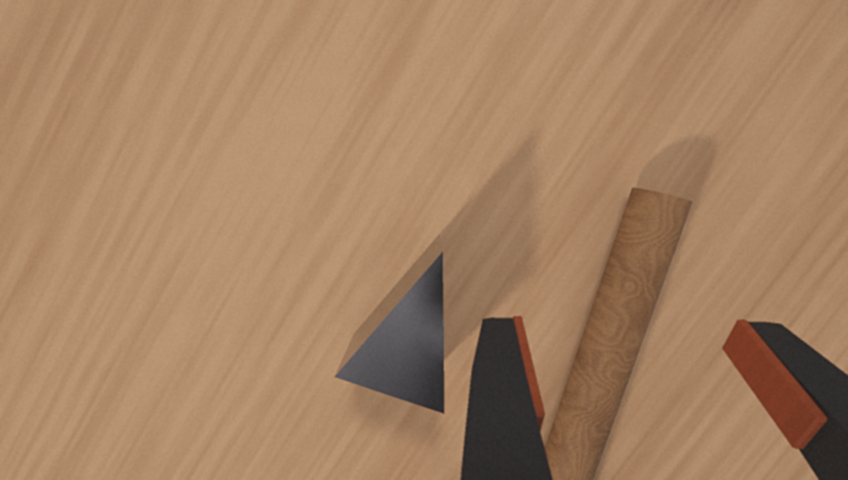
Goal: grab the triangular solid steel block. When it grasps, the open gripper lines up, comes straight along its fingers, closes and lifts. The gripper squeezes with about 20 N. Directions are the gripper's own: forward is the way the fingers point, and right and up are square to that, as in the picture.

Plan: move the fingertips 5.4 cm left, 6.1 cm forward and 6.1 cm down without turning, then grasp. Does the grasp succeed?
Yes
